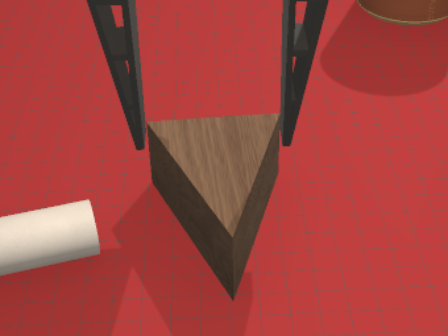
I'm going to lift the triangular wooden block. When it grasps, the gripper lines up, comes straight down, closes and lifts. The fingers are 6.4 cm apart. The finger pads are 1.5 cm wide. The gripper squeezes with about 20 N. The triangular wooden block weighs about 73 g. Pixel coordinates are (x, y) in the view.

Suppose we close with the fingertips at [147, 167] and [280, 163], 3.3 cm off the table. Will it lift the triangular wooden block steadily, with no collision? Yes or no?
Yes
